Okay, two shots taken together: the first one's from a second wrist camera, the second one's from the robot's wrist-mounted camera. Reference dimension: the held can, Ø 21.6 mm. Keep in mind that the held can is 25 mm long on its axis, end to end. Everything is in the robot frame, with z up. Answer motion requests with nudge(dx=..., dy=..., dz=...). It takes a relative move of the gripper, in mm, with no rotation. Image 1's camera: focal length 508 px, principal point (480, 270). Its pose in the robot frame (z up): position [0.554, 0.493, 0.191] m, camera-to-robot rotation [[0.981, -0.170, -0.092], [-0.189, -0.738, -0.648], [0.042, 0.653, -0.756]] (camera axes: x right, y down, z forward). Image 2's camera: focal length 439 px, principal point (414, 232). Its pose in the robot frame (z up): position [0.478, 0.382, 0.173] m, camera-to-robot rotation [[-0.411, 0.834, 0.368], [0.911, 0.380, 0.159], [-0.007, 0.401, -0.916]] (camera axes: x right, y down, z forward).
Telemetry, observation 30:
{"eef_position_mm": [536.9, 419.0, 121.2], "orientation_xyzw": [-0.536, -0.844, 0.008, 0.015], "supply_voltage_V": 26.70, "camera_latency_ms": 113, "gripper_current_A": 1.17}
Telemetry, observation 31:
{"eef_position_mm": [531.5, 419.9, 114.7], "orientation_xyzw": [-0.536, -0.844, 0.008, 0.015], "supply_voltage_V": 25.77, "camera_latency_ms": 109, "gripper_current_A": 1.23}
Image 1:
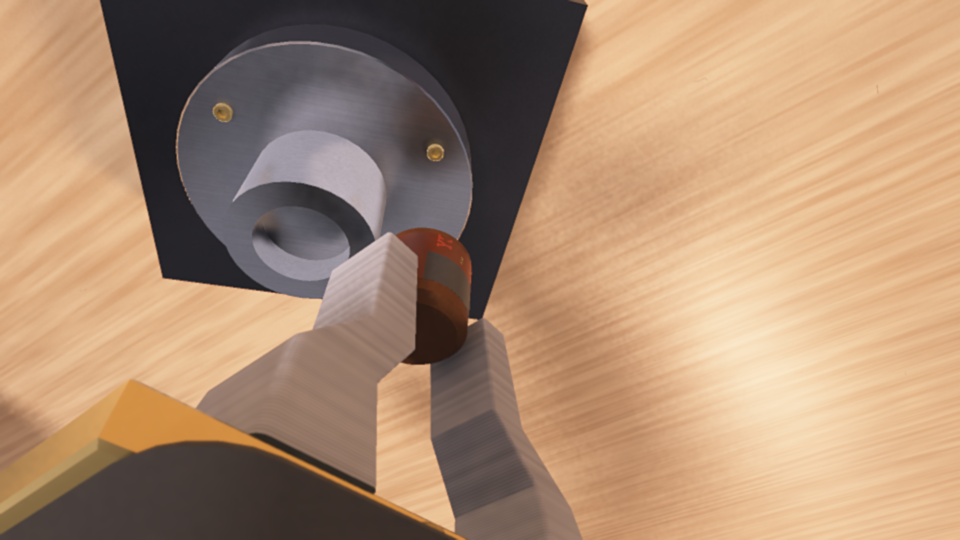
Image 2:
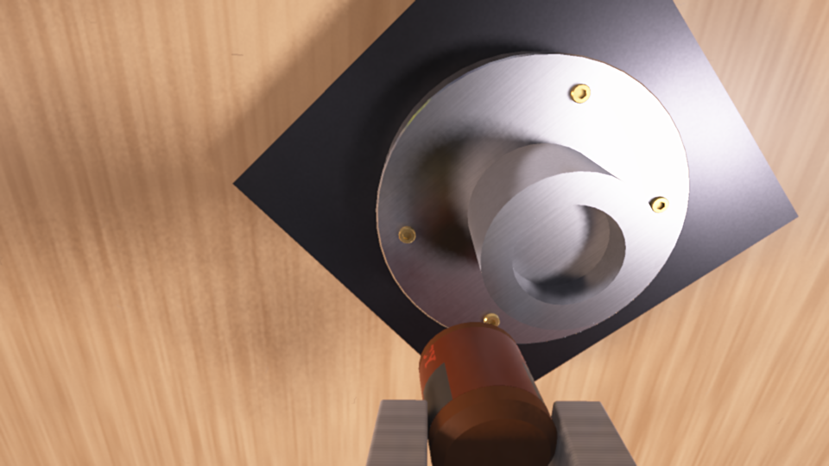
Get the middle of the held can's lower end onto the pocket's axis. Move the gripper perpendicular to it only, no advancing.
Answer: nudge(dx=-28.8, dy=8.5, dz=0.0)
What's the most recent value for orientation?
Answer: [-0.536, -0.844, 0.008, 0.015]
